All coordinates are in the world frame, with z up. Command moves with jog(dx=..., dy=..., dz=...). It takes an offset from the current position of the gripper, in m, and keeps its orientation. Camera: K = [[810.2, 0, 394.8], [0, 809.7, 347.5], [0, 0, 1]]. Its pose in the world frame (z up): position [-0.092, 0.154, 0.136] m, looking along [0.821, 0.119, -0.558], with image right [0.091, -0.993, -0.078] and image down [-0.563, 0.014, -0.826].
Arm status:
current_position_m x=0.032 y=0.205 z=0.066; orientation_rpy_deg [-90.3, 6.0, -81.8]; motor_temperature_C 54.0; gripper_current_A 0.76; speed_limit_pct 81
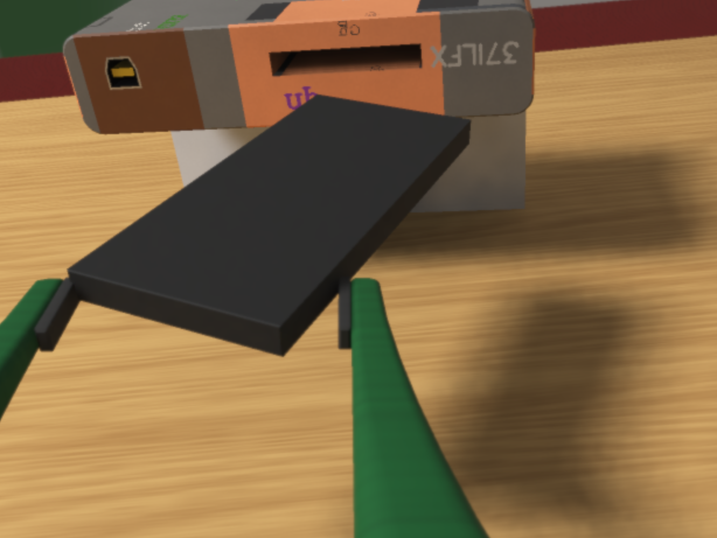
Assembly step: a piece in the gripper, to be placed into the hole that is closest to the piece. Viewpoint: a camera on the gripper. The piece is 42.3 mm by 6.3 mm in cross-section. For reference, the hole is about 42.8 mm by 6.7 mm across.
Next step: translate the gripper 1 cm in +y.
jog(dx=0.000, dy=0.010, dz=0.000)
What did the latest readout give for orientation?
[-90.3, 6.0, -81.8]
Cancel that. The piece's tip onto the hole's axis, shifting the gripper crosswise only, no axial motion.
jog(dx=0.000, dy=0.015, dz=0.008)
